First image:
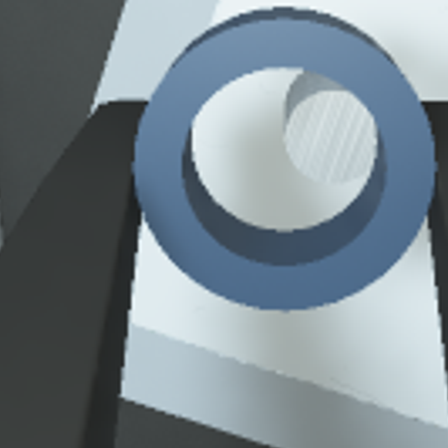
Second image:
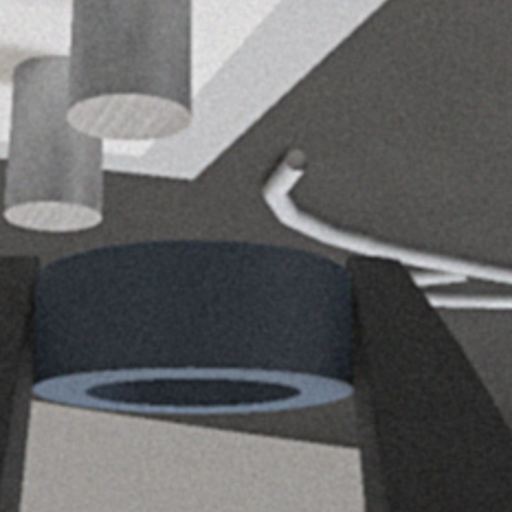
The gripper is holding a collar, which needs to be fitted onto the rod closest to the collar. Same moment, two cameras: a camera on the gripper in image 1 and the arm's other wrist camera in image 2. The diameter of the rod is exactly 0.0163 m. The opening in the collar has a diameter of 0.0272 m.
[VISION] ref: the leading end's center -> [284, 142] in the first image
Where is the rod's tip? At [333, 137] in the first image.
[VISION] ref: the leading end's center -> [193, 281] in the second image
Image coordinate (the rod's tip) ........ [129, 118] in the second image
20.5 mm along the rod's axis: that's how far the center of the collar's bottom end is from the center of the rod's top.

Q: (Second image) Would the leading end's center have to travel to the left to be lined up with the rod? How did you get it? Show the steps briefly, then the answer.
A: Leading end at [193, 281], rod at [129, 118]
Gap along the axis ≈ 20.5 mm
Pushed straight on, it lands at [193, 130]
Its miss has a component of 64.1 px to the right
Scale that way ≈ 7.61 px/mm
Offset = 64.1 / 7.61 = 8.4 mm
So: Yes
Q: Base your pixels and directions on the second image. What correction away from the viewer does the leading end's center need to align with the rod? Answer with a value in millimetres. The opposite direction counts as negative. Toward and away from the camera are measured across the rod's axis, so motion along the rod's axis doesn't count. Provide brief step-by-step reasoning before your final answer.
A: The second image: leading end at [193, 281], rod at [129, 118]
The first image: leading end at [284, 142], rod at [333, 137]
Let g be the gap along the axis, d the offset away from the second image's camera, and s the offset to the right in the second image
s ≈ 8.4 mm
In the second image it looks 20.5 mm out along the axis: 0.93 g + 0.37 d - 0.01 s = 20.5
In the first image it looks -0.8 mm out along the axis: 0.24 g - 0.94 d - 0.23 s = -0.8
Solving: g = 20.5 mm, d = 4.0 mm
So: -4.0
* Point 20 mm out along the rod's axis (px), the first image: [340, 169]
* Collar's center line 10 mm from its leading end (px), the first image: [284, 160]
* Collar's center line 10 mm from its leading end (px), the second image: [193, 358]
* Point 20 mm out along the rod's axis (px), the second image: [126, 268]
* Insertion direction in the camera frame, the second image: [0.01, -0.96, 0.27]
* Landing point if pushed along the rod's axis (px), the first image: [284, 112]
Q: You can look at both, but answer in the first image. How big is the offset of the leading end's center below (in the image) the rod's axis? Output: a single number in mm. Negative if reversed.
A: -4.3
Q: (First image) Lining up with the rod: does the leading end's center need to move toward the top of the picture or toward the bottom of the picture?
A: Down
